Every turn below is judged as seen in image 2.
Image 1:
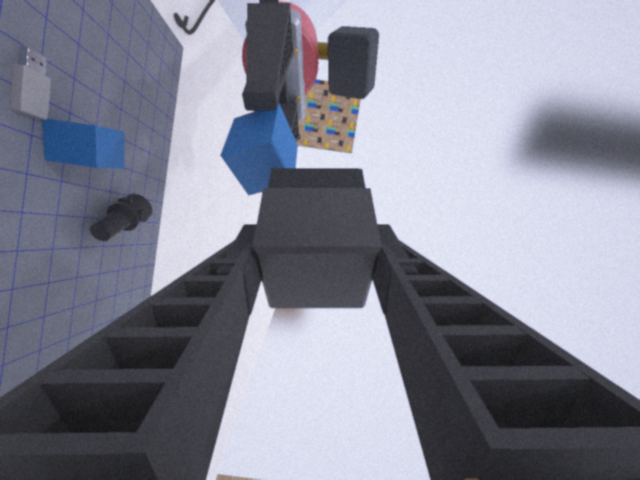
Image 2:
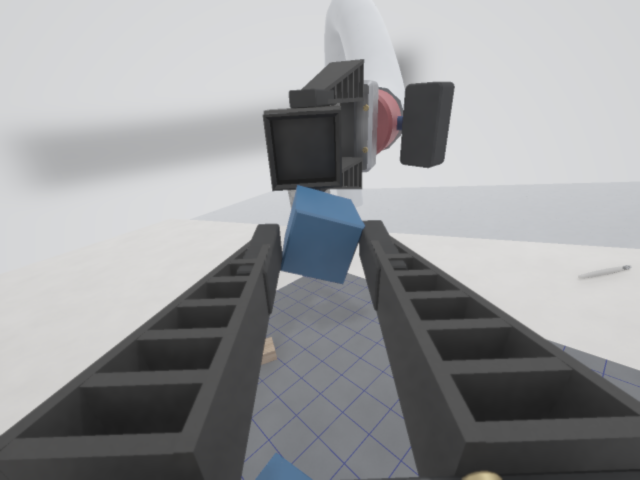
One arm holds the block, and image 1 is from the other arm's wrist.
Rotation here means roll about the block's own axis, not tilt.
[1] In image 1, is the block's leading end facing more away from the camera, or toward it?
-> toward
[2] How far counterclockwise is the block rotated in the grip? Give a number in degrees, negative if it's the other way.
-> -18
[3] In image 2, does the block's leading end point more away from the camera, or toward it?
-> away
